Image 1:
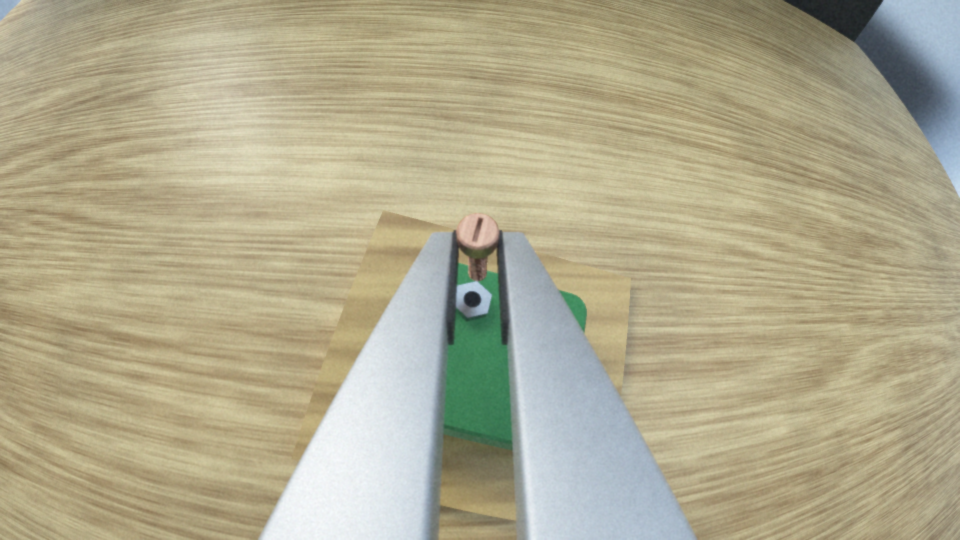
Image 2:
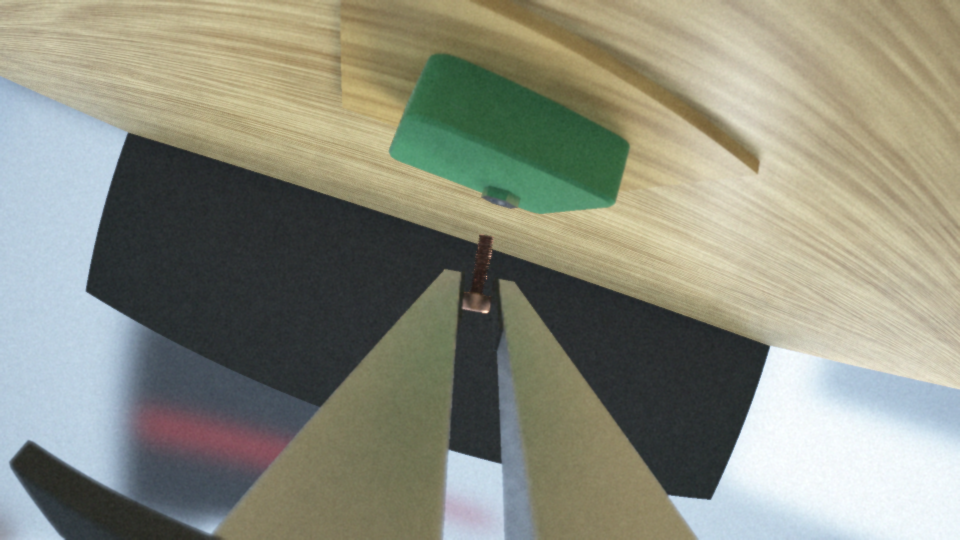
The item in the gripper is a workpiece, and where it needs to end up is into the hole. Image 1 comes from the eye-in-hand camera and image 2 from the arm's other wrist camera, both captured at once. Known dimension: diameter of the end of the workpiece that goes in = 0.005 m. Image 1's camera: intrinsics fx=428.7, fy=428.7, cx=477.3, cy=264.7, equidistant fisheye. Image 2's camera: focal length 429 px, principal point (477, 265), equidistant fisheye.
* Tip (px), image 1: (477, 273)
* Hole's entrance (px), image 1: (472, 299)
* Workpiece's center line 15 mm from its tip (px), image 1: (477, 247)
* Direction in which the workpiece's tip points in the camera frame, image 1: [0.00, 0.44, 0.90]
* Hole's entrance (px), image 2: (499, 202)
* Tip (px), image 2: (486, 235)
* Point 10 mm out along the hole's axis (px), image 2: (488, 233)
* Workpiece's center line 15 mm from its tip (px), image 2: (478, 283)
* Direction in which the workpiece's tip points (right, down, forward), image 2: [0.18, -0.98, 0.05]
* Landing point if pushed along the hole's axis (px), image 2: (497, 203)
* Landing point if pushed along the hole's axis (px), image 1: (472, 289)

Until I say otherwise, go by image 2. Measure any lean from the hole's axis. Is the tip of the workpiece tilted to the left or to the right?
The tip is tilted to the left.

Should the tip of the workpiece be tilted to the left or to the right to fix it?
The tip should be tilted to the right.

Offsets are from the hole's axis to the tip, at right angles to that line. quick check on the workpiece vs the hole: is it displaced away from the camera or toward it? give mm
away from the camera, 3.1 mm

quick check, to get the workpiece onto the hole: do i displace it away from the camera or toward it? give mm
toward the camera, 3.1 mm

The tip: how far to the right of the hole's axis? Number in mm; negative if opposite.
-0.3

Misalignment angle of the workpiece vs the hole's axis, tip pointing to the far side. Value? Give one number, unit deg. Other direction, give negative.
1
